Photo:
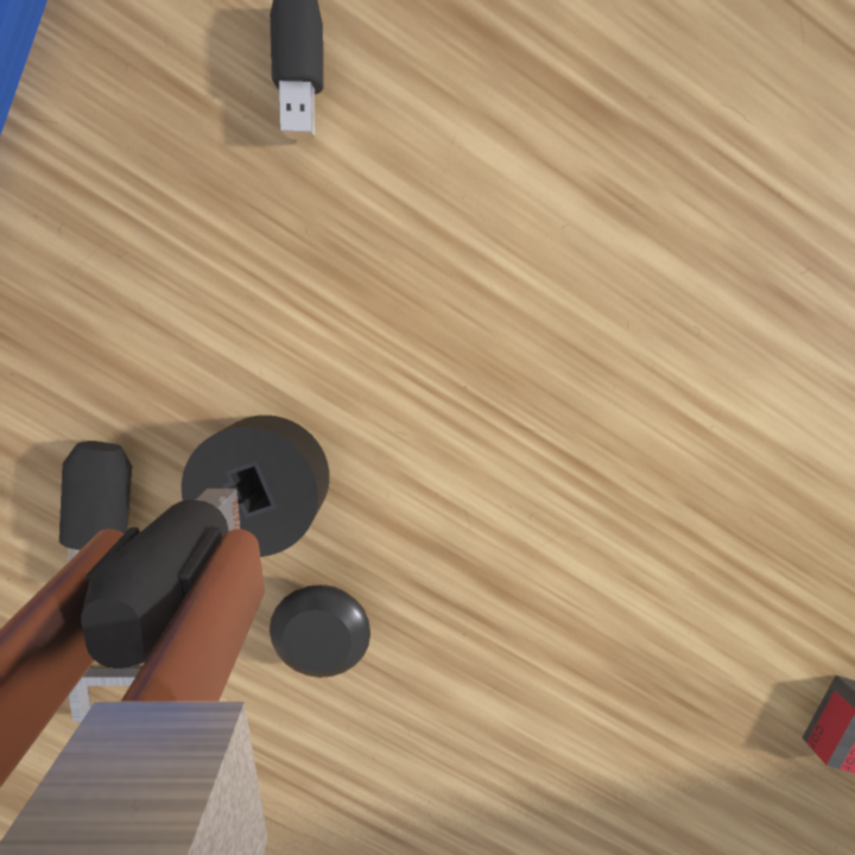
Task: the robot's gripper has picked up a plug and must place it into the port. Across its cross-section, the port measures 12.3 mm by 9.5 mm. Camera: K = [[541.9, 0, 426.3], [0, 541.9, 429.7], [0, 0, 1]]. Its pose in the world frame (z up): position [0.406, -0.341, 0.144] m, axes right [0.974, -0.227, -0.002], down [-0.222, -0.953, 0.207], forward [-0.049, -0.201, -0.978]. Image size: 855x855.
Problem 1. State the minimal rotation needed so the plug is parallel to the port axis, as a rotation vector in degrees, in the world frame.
[-2, 1, 0]

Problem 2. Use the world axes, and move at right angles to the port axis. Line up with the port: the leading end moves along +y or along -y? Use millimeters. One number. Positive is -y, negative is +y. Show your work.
Move right ≈ -2.6 mm, along [0.97, -0.23, 0.00]
Move toward the bottom of the picture ≈ 3.4 mm, along [-0.23, -0.97, 0.00]
y: -2.6 × -0.23 + 3.4 × -0.97 = -2.7 mm
Final answer: +2.7

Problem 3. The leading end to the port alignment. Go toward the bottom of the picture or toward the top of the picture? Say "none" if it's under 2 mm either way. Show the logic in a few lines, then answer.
Leading end at (224, 511), port at (251, 489)
Gap along the axis ≈ 26.7 mm
Pushed straight in, it lands at (259, 478)
Its miss has a component of 11.7 px toward the top of the picture
Scale that way ≈ 3.41 px/mm
Offset = 11.7 / 3.41 = 3.4 mm
Final answer: down

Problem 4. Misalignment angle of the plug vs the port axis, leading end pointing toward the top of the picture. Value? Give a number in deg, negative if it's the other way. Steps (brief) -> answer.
Leading end at (224, 511)
30 mm back along its center line: (164, 578)
If it were straight, that would be at (163, 571)
The difference has a component of 6.8 px toward the bottom of the picture
At about 5.2 px/mm, that's 6.8 / 5.2 = 1.3 mm
Its tail end leans asin(1.3 / 30) = 2° that way, so its leading end points toward the top of the picture
Final answer: +2

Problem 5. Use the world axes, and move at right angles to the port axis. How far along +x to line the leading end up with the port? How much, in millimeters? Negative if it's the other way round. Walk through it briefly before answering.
Move right ≈ -2.6 mm, along [0.97, -0.23, 0.00]
Move toward the bottom of the picture ≈ 3.4 mm, along [-0.23, -0.97, 0.00]
x: -2.6 × 0.97 + 3.4 × -0.23 = -3.3 mm
Final answer: -3.3

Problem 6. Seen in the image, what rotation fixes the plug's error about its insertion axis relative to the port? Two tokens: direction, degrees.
anticlockwise 19

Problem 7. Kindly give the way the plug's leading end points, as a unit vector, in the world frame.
[0.01, 0.04, -1.00]

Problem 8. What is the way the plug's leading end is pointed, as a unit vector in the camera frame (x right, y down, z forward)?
[0.00, -0.25, 0.97]

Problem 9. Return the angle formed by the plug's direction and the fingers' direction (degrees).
8

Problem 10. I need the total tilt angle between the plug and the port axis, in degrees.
3

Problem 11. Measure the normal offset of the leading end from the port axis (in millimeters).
4.3
